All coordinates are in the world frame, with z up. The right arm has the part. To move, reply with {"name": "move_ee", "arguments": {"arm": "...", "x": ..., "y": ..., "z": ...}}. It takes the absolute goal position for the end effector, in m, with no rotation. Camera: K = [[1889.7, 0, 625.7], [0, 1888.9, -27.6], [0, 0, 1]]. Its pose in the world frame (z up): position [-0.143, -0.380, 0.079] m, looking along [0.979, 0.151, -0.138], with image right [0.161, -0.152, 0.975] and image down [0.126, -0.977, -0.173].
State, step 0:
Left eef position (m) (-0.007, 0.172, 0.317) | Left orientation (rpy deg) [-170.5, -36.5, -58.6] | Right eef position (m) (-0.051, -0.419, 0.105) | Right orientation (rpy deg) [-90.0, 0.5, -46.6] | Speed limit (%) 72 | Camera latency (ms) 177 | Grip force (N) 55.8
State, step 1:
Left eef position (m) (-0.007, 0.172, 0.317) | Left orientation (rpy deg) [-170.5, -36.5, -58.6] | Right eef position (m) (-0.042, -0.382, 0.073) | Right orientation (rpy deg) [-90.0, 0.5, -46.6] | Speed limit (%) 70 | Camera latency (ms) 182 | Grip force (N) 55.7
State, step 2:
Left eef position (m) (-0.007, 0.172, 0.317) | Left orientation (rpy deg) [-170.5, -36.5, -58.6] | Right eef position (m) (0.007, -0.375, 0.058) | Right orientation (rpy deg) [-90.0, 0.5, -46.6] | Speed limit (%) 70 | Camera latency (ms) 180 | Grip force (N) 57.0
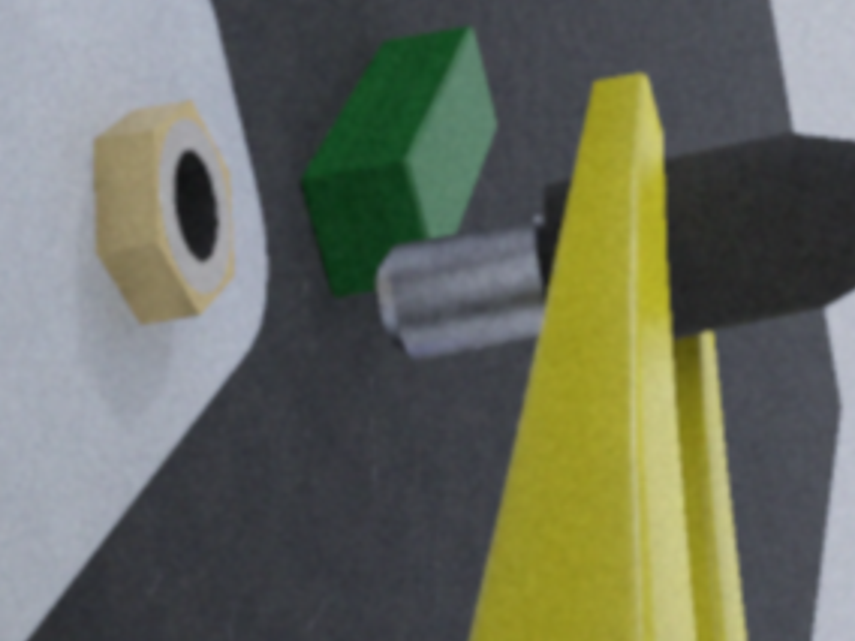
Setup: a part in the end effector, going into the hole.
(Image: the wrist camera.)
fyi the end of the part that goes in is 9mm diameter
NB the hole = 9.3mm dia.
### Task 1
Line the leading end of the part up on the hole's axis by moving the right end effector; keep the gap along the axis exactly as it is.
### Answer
{"name": "move_ee", "arguments": {"arm": "right", "x": 0.009, "y": -0.365, "z": 0.058}}
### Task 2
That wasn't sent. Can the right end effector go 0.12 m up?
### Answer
{"name": "move_ee", "arguments": {"arm": "right", "x": 0.007, "y": -0.375, "z": 0.178}}
